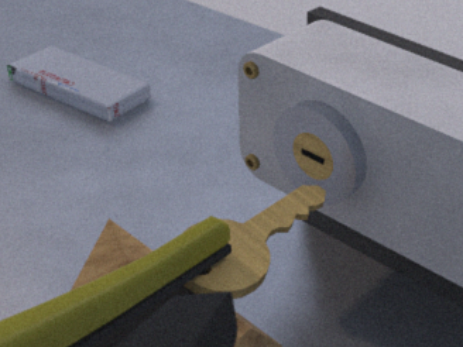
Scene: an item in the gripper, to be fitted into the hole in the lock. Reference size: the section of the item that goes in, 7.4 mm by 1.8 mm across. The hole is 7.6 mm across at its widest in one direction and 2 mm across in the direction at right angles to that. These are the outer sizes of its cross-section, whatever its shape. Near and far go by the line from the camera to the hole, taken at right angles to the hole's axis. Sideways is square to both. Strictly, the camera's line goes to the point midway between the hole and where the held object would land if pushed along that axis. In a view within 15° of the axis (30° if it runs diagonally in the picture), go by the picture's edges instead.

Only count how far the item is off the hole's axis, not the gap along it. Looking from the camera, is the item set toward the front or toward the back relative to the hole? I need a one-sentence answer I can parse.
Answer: It is set toward the front.

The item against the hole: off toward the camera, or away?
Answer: toward the camera

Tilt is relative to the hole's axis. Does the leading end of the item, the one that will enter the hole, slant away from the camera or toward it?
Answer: away

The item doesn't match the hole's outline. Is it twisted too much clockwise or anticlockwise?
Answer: clockwise

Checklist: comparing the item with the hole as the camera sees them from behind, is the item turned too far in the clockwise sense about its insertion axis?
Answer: Yes

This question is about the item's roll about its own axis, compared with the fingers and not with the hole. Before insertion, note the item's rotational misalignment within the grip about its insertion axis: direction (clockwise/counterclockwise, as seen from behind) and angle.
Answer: Clockwise, 12°

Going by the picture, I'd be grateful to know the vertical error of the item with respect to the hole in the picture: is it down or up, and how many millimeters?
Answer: Down, 8.2 mm
